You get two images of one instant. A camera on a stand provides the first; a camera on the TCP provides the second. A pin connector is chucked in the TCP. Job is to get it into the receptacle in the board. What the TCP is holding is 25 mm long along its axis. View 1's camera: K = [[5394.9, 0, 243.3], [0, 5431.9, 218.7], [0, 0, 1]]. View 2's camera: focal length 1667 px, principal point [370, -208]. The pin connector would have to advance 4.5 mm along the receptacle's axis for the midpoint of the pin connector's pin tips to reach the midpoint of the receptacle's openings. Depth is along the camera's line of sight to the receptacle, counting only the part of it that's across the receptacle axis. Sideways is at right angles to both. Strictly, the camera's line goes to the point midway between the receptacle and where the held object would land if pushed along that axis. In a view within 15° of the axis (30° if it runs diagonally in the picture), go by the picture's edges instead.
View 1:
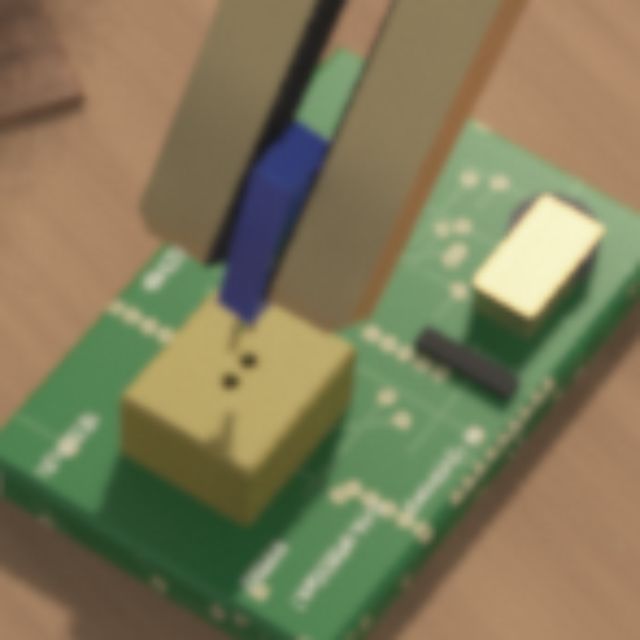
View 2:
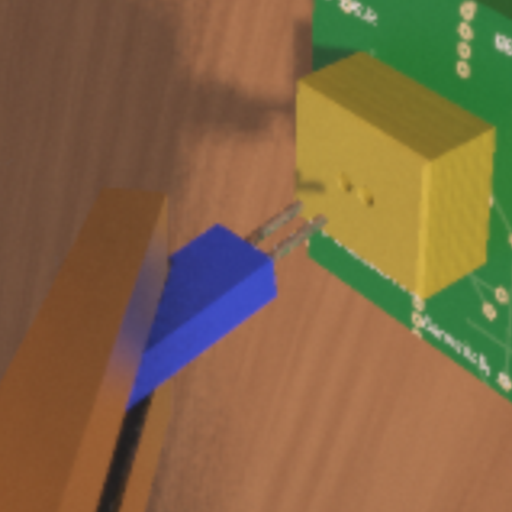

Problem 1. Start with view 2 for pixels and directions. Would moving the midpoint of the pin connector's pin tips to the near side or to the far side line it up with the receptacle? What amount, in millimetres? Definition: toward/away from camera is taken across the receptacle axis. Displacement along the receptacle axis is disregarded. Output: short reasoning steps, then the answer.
View 2: leading end at [311, 211], receptacle at [355, 189]
View 1: leading end at [240, 338], receptacle at [239, 371]
Let g be the gap along the axis, d the offset away from view 2's camera, and s the offset downward in view 2
s ≈ 0.0 mm
In view 2 it looks 3.7 mm out along the axis: 0.82 g + 0.57 d = 3.7
In view 1 it looks 2.6 mm out along the axis: 0.58 g - 0.8 d + 0.16 s = 2.6
Solving: g = 4.5 mm, d = 0.0 mm
=> 0.0 mm
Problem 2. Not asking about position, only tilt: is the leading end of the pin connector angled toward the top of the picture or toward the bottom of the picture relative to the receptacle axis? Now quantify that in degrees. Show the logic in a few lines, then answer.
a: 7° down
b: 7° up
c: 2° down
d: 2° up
Leading end at [311, 211]
10 mm back along its center line: [214, 282]
If it were straight, that would be at [209, 265]
The difference has a component of 17.7 px toward the bottom of the picture
At about 14.0 px/mm, that's 17.7 / 14.0 = 1.3 mm
Its back end leans asin(1.3 / 10) = 7° that way, so its leading end points toward the top of the picture
=> b
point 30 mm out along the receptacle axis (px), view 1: [251, 140]
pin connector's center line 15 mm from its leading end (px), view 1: [272, 230]
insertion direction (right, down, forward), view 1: [-0.03, 0.60, 0.80]
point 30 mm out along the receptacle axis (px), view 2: [28, 359]
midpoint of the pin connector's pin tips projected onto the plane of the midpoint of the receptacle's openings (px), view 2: [354, 189]
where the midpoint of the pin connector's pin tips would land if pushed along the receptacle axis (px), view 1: [239, 371]
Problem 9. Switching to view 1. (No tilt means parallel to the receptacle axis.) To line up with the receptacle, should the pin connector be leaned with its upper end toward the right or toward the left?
Its upper end should be leaned toward the left.
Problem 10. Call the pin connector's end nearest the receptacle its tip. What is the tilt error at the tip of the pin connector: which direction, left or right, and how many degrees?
Left, 8°
